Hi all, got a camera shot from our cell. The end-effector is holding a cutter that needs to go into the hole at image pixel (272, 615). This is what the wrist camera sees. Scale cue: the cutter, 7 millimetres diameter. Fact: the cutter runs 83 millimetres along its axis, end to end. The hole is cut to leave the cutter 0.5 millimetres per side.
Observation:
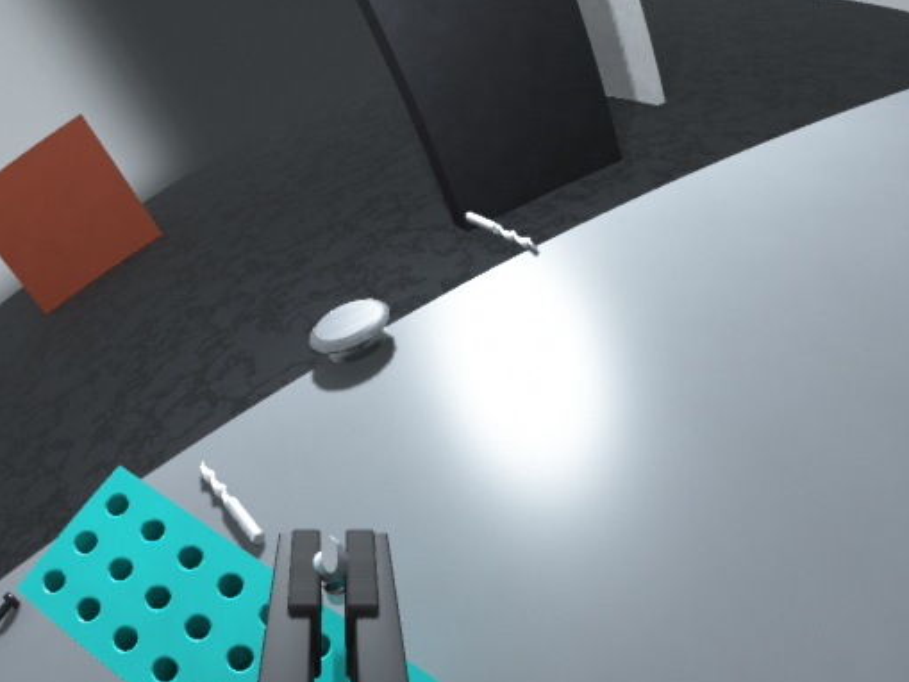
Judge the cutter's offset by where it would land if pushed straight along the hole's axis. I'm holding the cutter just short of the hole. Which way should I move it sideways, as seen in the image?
Left.
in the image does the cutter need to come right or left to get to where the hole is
left
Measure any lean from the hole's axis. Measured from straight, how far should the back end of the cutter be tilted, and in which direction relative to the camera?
13°, away from the camera
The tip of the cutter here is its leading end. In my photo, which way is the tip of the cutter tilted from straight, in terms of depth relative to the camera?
Away from the camera
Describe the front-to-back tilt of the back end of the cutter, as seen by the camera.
Leaning toward the camera
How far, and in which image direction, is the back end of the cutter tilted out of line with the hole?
3° to the left
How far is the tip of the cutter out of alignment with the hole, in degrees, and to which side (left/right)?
3 degrees, right
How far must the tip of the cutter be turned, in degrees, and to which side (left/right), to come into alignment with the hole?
3 degrees, left
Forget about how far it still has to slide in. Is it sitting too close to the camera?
No
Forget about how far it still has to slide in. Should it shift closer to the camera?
Yes
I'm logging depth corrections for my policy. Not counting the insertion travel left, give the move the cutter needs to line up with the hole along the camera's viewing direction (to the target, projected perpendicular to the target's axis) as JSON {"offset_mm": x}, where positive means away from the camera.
{"offset_mm": -3}
